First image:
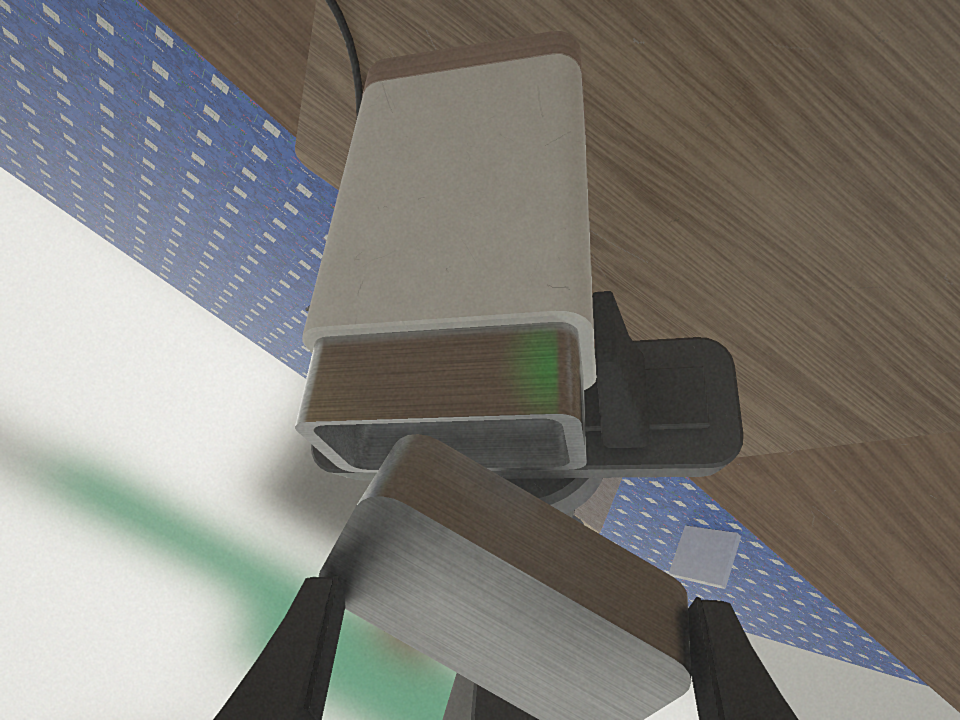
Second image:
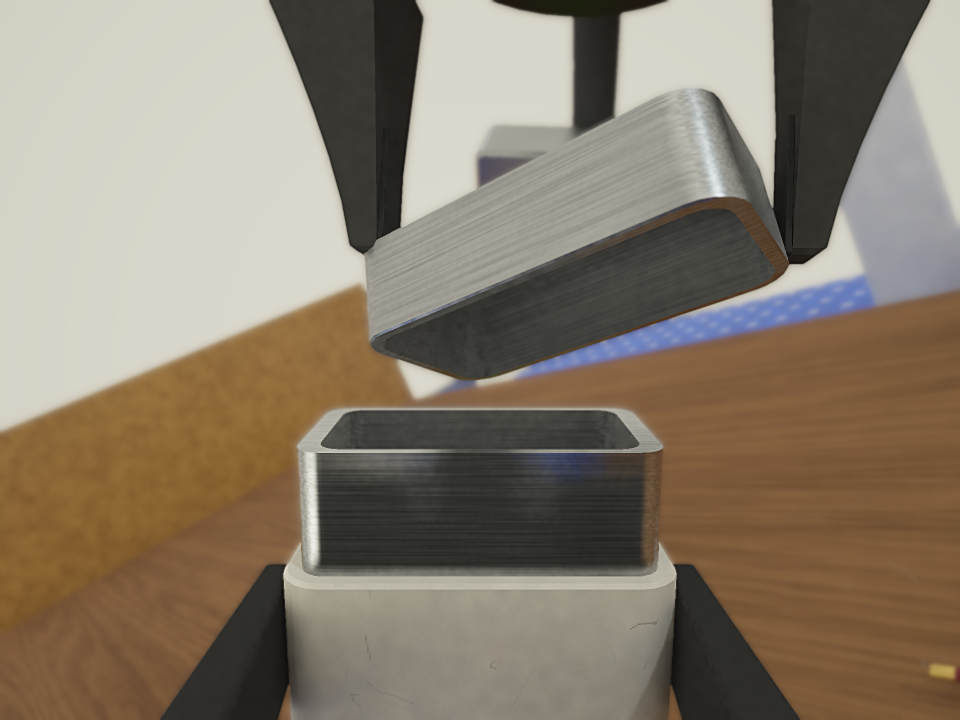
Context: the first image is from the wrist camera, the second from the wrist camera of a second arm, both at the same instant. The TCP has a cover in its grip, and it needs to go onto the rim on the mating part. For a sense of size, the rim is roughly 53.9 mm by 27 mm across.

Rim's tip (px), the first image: (444, 447)
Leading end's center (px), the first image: (513, 556)
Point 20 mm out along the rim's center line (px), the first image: (434, 551)
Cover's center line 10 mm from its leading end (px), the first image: (500, 601)
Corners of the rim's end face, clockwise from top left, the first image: (287, 422), (579, 413), (587, 469), (344, 472)
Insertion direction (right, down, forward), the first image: [0.06, -0.86, 0.51]
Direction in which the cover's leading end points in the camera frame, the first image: [0.26, -0.49, 0.83]
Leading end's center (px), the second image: (569, 312)
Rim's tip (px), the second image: (480, 427)
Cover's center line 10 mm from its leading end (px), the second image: (559, 252)
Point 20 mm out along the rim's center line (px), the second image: (480, 303)
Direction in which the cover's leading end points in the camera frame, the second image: [0.11, 0.93, -0.35]
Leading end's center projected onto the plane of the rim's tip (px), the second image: (567, 438)
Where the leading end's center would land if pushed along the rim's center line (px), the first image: (516, 457)

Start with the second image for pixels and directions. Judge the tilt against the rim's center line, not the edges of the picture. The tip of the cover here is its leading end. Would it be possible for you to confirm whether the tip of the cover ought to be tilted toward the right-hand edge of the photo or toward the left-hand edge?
It ought to be tilted toward the left-hand edge.

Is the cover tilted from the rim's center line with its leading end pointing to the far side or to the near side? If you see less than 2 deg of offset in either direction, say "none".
Near side

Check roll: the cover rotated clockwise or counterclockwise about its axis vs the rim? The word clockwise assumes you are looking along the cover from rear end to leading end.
Clockwise

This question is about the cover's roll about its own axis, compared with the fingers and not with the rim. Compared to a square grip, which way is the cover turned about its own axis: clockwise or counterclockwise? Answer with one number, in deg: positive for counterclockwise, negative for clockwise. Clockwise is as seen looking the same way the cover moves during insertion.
-25

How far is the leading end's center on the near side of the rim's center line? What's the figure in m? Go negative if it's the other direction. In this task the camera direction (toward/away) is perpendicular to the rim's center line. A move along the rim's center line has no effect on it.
0.005

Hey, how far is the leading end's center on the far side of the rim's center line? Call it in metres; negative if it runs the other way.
-0.005
